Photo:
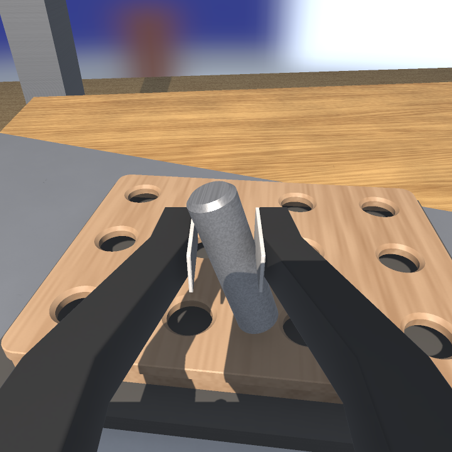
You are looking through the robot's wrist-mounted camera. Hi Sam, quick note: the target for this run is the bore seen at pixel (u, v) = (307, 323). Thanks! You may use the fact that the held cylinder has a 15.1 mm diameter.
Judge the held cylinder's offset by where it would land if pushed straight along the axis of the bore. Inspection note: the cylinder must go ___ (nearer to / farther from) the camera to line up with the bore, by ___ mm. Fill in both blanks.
Farther from, 6.6 mm
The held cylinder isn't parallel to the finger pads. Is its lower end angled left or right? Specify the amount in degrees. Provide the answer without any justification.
Right, 17°
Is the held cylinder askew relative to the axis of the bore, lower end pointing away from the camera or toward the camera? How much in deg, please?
Away, 4°
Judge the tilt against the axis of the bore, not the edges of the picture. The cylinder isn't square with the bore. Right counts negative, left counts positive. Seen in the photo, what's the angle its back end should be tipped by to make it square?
-17°
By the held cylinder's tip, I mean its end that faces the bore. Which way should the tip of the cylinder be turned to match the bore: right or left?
Left
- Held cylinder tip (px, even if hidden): (258, 319)
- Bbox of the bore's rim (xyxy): [283, 306, 331, 343]
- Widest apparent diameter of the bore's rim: 49 px
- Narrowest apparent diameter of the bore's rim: 36 px
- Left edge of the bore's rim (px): (283, 320)
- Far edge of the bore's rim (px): (308, 306)
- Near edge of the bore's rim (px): (306, 342)
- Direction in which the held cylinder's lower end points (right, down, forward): [0.30, 0.78, 0.55]
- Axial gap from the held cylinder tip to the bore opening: 5.4 mm
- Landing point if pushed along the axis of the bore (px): (258, 329)
